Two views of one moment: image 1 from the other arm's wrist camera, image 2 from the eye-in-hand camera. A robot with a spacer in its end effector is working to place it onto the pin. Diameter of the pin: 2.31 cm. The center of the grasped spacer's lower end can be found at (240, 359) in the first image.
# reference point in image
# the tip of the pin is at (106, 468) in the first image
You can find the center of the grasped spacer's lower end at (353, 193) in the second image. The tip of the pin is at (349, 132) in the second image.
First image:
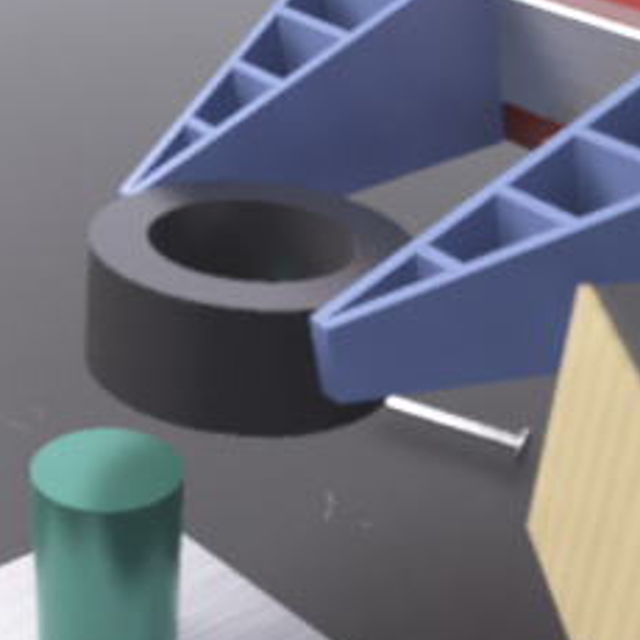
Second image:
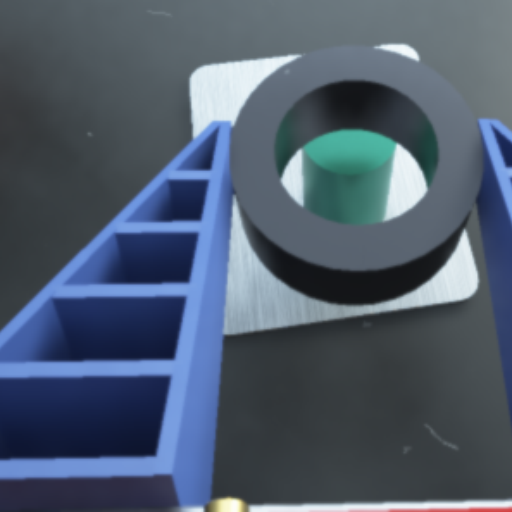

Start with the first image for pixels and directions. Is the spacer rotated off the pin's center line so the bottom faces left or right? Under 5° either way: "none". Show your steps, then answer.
Bottom at (240, 359)
10 mm back along its center line: (246, 299)
If it were straight, that would be at (243, 299)
The difference has a component of 2.9 px right
At about 6.8 px/mm, that's 2.9 / 6.8 = 0.4 mm
Its upper end leans asin(0.4 / 10) = 2° that way, so its bottom points left
Answer: none

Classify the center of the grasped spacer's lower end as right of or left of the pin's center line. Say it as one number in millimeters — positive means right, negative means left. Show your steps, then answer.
Bottom at (240, 359), pin at (106, 468)
Gap along the axis ≈ 12.5 mm
Pushed straight on, it lands at (236, 429)
Its miss has a component of 128.9 px right
Scale that way ≈ 6.54 px/mm
Offset = 128.9 / 6.54 = 19.7 mm
Answer: 19.7

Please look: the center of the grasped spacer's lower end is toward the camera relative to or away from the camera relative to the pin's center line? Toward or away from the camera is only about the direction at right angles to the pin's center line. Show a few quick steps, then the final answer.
The first image: bottom at (240, 359), pin at (106, 468)
The second image: bottom at (353, 193), pin at (349, 132)
Let g be the gap along the axis, d the offset away from the first image's camera, and s the offset to the right in the first image
s ≈ 19.7 mm
In the first image it looks 16.4 mm out along the axis: 0.84 g + 0.54 d - 0.03 s = 16.4
In the second image it looks 1.6 mm across the axis (right is positive): 0.89 d - 0.46 s = 1.6
Solving: g = 12.5 mm, d = 12.0 mm
Answer: away

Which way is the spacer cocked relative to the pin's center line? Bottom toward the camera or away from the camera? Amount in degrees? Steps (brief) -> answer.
If it were straight, the spacer would be seen about 62° from end-on
It's seen about 63° from end-on
Its upper end leans 63 - 62 = 1° away from the camera, so its bottom points toward the camera
Answer: 1° toward
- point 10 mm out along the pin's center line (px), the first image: (106, 410)
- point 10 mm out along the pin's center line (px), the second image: (350, 108)
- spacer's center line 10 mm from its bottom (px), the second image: (354, 171)
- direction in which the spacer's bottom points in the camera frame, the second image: [-0.02, 0.53, 0.84]
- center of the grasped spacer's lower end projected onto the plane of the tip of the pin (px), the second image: (351, 220)
